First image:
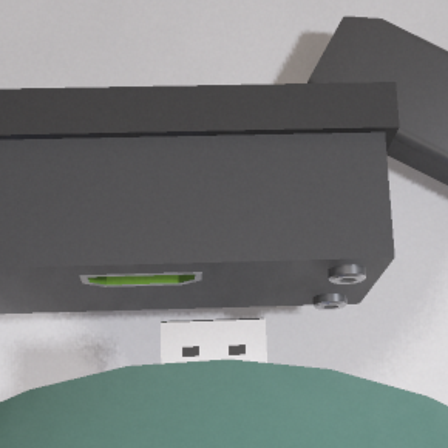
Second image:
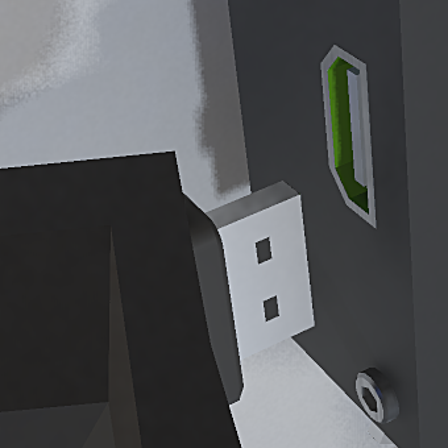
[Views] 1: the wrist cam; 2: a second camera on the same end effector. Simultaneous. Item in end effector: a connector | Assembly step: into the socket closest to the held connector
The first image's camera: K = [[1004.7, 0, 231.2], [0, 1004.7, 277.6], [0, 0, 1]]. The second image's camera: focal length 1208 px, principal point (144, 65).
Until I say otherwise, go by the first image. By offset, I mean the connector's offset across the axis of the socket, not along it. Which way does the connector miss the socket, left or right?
right
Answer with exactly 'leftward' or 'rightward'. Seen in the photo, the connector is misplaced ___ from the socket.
rightward
